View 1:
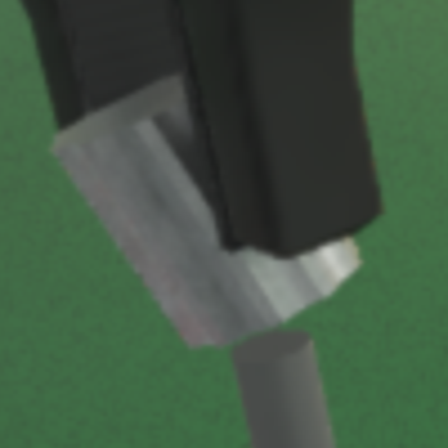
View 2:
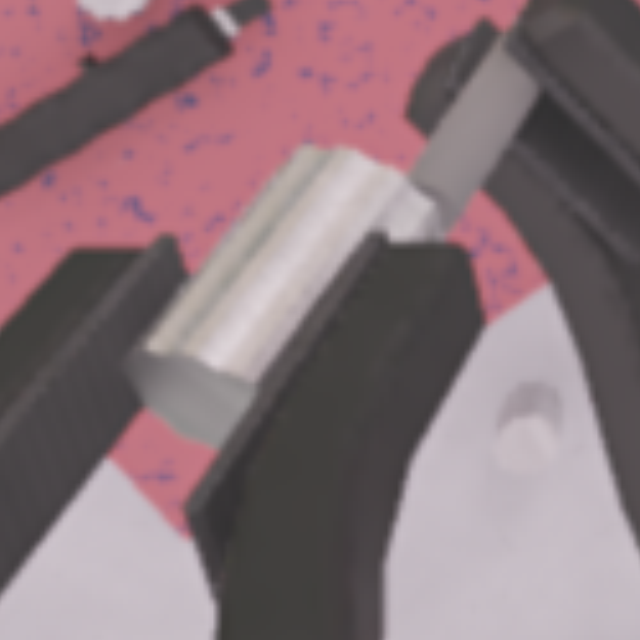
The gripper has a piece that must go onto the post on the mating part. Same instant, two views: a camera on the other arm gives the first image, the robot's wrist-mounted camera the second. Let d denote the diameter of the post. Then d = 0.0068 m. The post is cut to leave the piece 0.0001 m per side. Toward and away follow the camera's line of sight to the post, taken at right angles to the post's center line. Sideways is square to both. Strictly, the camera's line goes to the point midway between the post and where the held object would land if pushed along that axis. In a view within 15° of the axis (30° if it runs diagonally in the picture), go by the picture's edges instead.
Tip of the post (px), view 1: [271, 345]
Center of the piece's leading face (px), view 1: [275, 297]
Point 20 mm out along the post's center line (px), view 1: [228, 152]
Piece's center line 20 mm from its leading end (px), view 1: [161, 123]
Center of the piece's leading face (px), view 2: [363, 203]
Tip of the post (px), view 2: [422, 212]
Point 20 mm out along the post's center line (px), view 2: [327, 357]
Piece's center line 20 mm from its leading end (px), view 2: [228, 384]
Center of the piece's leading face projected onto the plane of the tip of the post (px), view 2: [376, 185]
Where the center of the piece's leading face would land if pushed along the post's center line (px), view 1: [281, 322]

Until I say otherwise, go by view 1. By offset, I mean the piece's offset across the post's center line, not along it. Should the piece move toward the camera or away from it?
toward

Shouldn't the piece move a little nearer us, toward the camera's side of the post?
Yes

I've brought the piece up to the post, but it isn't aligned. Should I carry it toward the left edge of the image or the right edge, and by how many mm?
The left edge, 1.2 mm

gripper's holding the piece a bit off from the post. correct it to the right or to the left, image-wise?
to the left

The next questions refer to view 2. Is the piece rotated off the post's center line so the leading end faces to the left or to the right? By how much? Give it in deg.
Right, 2°
